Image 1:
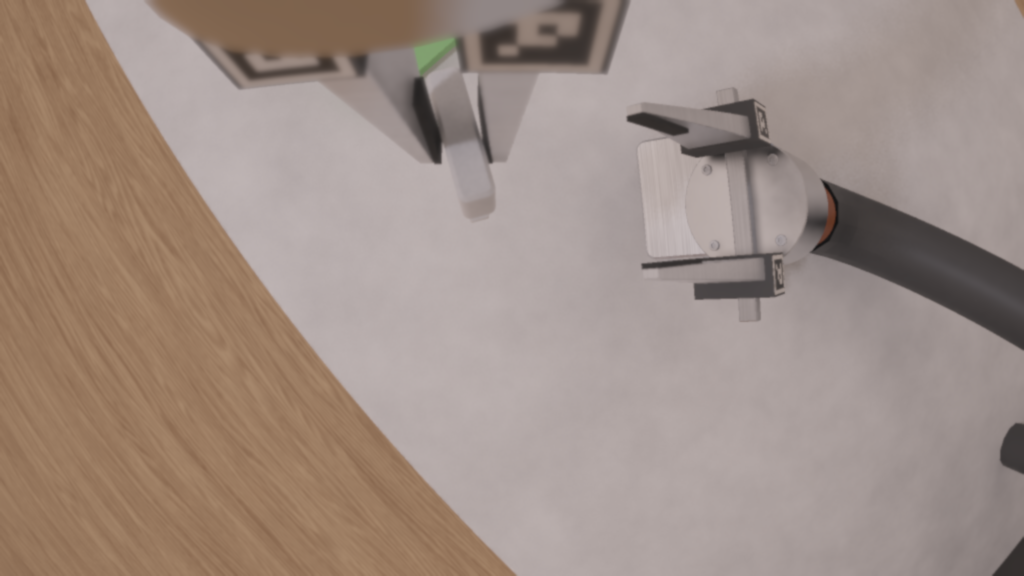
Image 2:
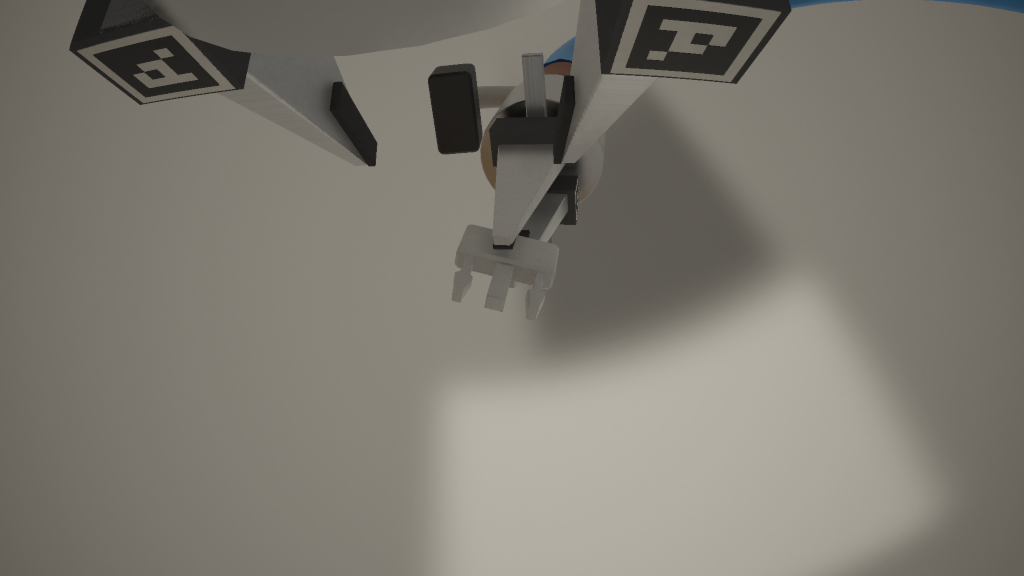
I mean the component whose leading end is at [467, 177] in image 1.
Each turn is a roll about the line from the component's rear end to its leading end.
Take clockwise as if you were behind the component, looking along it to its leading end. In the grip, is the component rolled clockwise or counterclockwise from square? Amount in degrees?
Counterclockwise, 16 deg
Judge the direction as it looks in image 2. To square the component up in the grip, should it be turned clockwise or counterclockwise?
Counterclockwise
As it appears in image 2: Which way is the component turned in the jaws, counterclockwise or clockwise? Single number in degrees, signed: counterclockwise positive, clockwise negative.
-16
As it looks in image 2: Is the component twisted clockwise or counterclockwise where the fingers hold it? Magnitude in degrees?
Clockwise, 16 deg
